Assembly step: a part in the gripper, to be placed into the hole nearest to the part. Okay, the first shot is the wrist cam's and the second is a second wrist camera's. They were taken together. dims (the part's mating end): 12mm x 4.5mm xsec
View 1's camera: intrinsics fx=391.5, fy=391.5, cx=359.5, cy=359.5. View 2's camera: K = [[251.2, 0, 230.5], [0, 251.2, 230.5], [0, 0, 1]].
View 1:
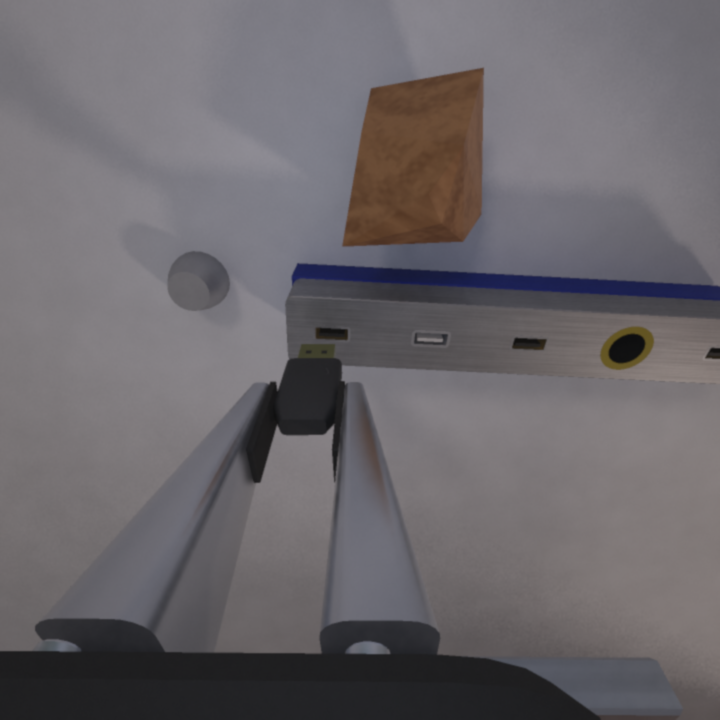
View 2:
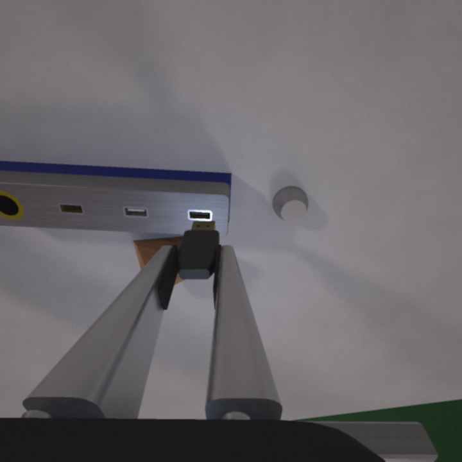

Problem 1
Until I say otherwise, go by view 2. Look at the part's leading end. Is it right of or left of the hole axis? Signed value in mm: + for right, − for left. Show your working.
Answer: Leading end at (204, 224), hole at (199, 215)
Gap along the axis ≈ 10.9 mm
Pushed straight in, it lands at (206, 214)
Its miss has a component of 6.2 px right
Scale that way ≈ 1.71 px/mm
Offset = 6.2 / 1.71 = 3.6 mm
Answer: 3.6

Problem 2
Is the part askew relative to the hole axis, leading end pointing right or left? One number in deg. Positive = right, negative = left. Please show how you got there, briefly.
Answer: Leading end at (204, 224)
30 mm back along its center line: (197, 258)
If it were straight, that would be at (197, 258)
The difference has a component of 0.0 px right
At about 2.24 px/mm, that's 0.0 / 2.24 = 0.0 mm
Its back end leans asin(0.0 / 30) = 0° that way
Answer: 0

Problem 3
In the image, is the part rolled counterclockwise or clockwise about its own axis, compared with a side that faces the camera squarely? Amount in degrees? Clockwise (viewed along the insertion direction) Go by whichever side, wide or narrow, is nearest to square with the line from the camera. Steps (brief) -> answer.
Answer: Across its leading end, its midline runs from (193, 224) to (215, 224)
Square to the camera, that would run from (193, 222) to (215, 226)
So it's rolled about 14° counterclockwise
Answer: Counterclockwise, 14°
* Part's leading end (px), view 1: (318, 349)
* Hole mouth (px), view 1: (331, 333)
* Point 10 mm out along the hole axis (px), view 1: (329, 347)
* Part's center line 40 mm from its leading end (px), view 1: (303, 424)
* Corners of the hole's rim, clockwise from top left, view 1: (315, 327), (348, 329), (347, 340), (315, 338)
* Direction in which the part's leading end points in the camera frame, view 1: [0.01, -0.53, 0.85]
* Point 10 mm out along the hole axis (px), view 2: (197, 223)
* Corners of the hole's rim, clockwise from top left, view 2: (189, 211), (210, 212), (210, 219), (189, 218)
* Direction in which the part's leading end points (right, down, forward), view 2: [0.01, -0.53, 0.85]
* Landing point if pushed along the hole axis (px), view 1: (321, 334)

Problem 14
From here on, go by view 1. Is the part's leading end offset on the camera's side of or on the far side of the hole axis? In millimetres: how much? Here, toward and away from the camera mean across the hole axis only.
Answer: Far side, 1.1 mm

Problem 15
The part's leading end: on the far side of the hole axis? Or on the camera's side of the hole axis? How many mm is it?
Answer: Far side, 1.1 mm
